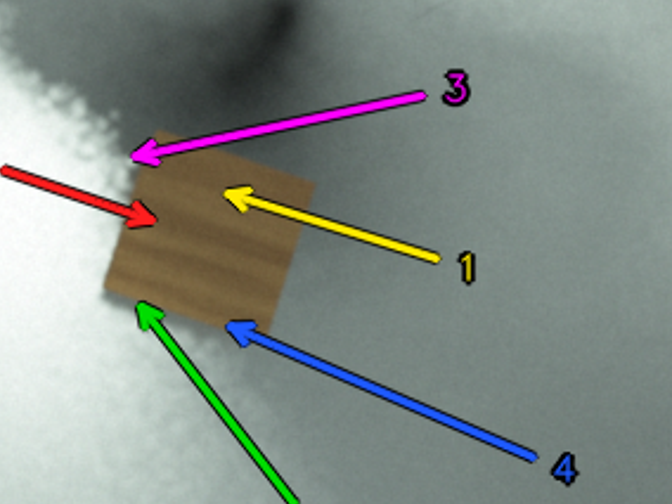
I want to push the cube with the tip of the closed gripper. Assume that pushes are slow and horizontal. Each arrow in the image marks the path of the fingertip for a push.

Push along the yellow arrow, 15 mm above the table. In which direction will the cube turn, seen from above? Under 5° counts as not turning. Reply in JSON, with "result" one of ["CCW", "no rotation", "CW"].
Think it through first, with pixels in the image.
The push goes from (436, 258) to (228, 193).
In the image, it goes mostly left.
The center of mass is at (202, 238). Projected to the push's height, it's at (206, 236).
The push's line passes above the center of mass.
Pushing left, above the center of mass, turns it counterclockwise.
Answer: {"result": "CCW"}
